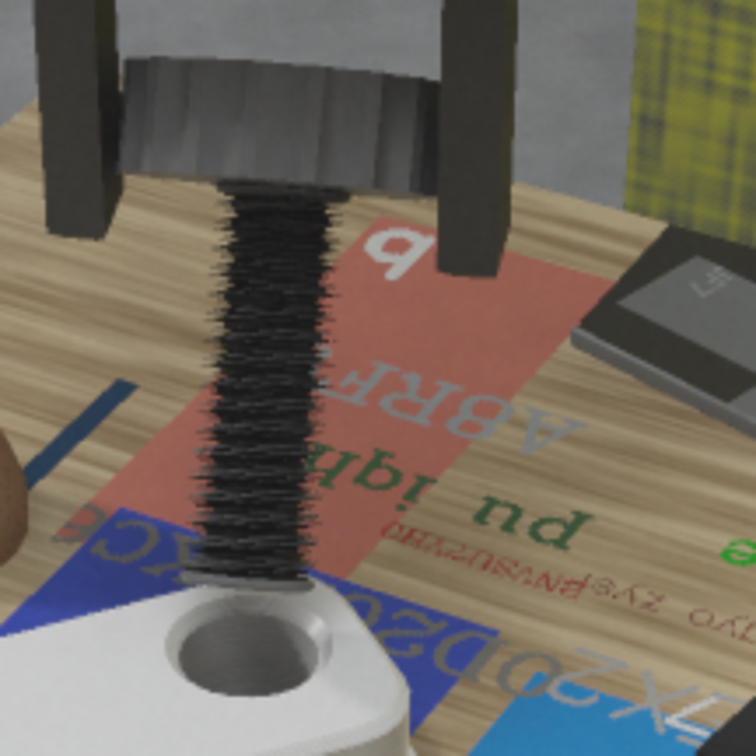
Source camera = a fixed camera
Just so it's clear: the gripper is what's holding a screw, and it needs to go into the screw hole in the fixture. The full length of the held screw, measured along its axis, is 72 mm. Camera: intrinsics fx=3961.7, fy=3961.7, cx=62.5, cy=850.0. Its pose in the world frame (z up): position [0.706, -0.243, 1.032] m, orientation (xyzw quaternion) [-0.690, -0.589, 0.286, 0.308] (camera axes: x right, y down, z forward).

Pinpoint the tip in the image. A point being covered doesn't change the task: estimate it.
(247, 585)
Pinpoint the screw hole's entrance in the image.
(248, 645)
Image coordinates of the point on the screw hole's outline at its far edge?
(248, 603)
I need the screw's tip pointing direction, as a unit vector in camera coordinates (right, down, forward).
[-0.08, 0.99, 0.14]
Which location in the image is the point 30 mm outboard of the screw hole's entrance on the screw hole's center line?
(248, 474)
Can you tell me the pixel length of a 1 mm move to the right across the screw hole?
6.9
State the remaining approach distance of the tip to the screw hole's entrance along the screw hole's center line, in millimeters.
11.5 mm
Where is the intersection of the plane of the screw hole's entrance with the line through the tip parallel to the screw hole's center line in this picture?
(247, 649)
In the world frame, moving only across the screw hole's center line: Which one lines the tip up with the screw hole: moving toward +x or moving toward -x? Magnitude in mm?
1.0 mm -x
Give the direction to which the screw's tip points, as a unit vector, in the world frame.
[0.51, -0.19, -0.84]
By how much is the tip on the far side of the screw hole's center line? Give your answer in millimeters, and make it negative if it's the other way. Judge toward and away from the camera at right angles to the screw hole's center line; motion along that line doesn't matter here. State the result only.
-1.0
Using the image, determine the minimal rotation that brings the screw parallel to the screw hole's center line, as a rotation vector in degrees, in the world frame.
[11, 31, 0]
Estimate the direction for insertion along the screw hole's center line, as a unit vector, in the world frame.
[0.00, 0.00, -1.00]
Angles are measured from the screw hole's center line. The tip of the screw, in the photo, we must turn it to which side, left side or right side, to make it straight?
right
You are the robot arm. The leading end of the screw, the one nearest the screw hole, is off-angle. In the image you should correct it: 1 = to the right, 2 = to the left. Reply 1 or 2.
1
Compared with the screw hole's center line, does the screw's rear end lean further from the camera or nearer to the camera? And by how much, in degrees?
33° further
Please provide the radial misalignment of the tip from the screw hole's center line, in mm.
1.1
